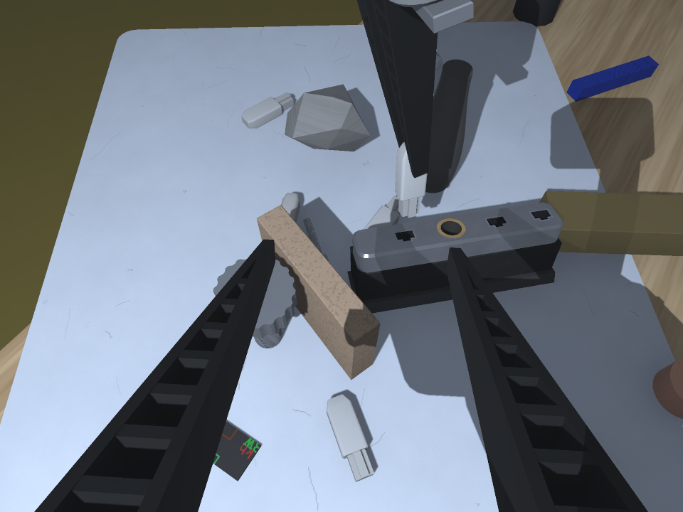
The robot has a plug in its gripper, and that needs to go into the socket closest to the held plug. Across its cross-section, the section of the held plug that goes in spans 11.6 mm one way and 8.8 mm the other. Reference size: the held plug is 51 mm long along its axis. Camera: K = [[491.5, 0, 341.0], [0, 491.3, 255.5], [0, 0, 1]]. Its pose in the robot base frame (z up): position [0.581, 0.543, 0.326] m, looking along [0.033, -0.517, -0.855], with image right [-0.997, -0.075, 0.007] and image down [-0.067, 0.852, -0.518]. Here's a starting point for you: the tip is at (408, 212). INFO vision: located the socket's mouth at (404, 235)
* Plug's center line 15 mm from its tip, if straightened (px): (410, 194)

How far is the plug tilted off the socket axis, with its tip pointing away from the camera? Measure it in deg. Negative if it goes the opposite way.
-2

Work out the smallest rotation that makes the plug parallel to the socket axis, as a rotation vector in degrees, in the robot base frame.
[-2, -1, 0]

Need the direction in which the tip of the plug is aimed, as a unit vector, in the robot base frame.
[-0.07, 0.25, -0.97]

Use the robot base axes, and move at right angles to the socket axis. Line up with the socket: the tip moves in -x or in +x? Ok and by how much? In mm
+x, 1.2 mm

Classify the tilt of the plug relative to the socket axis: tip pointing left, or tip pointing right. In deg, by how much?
Right, 1 degree

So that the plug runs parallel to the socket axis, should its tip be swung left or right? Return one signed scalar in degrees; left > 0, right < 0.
+1

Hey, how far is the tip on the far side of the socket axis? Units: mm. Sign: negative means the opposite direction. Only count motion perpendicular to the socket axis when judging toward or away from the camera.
+0.4
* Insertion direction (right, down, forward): [0.03, 0.69, 0.72]
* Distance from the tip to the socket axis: 1.2 mm
